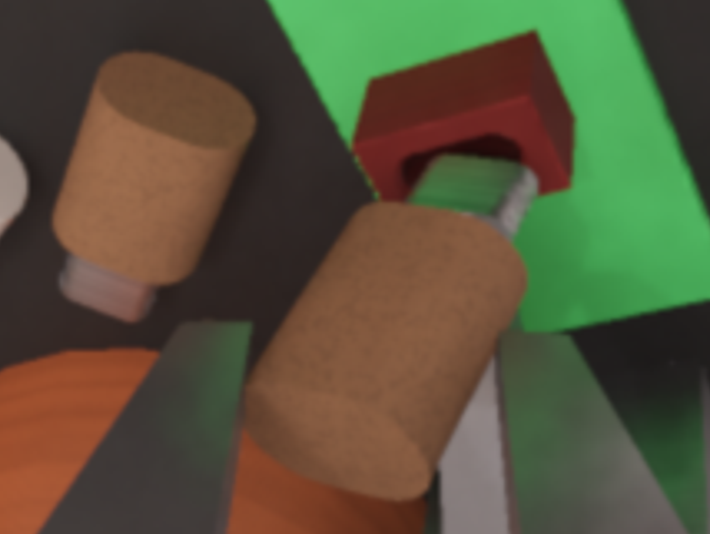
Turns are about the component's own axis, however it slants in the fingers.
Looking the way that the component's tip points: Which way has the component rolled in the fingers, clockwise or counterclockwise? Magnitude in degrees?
counterclockwise, 17 degrees

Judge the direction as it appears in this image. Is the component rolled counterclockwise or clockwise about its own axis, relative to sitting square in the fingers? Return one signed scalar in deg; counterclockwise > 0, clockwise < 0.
17

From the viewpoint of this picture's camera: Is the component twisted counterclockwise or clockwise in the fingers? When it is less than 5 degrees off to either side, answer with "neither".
counterclockwise
